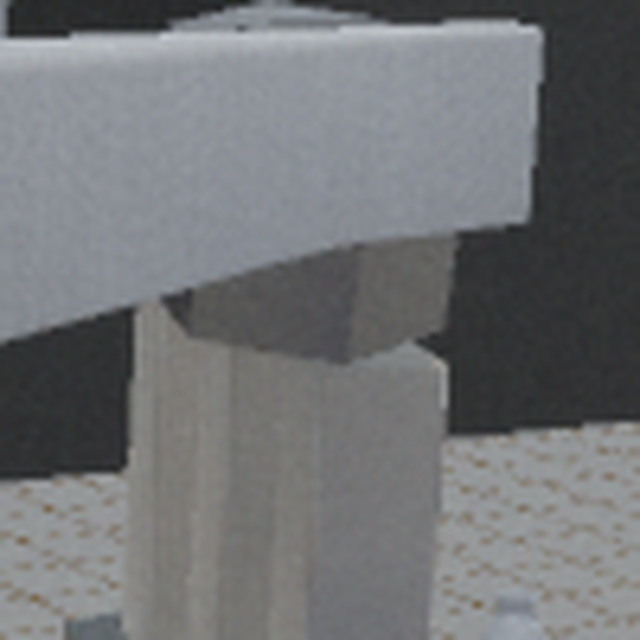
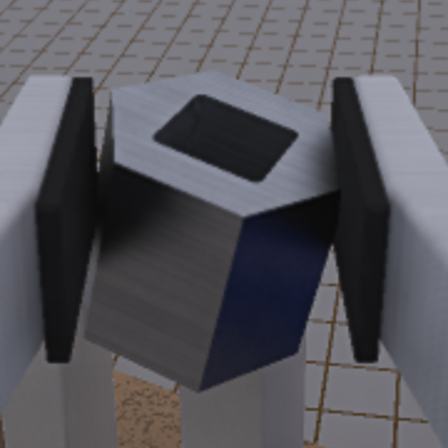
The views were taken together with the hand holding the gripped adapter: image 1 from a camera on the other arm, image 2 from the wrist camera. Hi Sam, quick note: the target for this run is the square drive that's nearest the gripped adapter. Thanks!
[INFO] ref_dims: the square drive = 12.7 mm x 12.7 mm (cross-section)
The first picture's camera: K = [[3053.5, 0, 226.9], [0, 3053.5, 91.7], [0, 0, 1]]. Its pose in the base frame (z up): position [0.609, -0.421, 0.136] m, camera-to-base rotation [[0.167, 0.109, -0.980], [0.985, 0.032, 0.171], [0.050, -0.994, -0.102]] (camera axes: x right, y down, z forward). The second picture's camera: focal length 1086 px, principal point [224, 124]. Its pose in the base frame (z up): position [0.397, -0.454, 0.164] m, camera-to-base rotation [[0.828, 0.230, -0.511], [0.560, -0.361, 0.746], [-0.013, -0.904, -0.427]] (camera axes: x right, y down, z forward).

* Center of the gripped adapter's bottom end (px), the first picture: [289, 302]
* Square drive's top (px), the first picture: [365, 353]
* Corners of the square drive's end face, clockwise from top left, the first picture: [282, 340], [410, 340], [451, 366], [318, 366]
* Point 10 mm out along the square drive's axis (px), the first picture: [371, 247]
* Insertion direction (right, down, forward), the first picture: [-0.05, 0.99, 0.10]
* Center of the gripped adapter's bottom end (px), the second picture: [187, 305]
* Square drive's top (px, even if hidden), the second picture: [242, 315]
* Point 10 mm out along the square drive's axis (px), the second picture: [242, 247]
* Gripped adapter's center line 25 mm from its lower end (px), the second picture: [227, 136]
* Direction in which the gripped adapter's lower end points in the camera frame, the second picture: [-0.19, 0.84, 0.51]
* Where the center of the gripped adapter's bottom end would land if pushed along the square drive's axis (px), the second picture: [188, 332]
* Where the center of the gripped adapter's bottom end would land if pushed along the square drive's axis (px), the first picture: [287, 344]
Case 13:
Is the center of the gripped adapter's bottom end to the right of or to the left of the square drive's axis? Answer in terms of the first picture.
Left
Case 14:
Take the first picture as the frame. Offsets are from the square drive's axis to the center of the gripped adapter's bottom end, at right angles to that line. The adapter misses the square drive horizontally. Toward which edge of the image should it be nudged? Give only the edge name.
right
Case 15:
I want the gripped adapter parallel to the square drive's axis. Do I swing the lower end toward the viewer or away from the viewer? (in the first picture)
Toward
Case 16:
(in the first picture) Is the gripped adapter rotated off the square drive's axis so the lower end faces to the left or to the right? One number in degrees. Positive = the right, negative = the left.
-4
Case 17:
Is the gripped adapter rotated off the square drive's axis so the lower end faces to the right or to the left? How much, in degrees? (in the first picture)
Left, 4 degrees
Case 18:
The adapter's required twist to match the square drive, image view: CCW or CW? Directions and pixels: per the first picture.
CW
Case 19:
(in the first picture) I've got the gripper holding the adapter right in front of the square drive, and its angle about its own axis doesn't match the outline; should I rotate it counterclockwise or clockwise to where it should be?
Rotate it 6° clockwise.
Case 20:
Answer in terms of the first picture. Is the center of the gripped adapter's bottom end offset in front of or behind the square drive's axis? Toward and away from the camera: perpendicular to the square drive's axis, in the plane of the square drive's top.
Behind
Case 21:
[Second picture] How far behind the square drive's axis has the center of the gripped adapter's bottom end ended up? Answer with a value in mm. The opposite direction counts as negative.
-3
